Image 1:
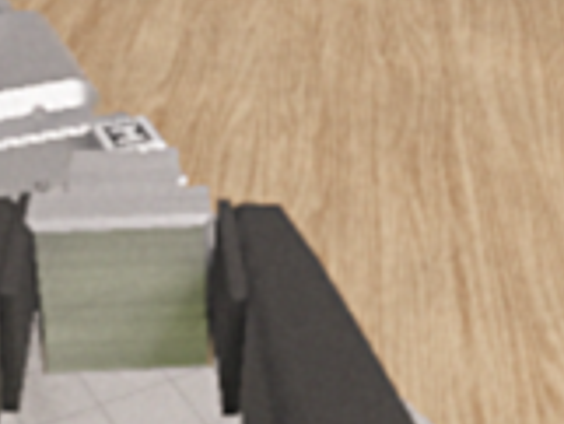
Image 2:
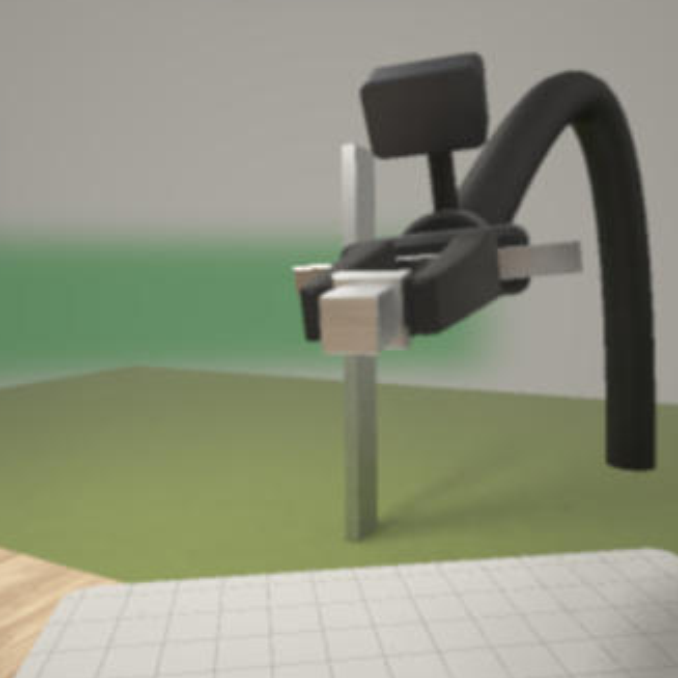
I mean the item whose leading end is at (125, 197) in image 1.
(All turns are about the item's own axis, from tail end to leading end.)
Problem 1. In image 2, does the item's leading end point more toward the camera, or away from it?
toward

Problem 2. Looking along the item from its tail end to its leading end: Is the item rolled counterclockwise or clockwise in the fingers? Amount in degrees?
counterclockwise, 4 deg
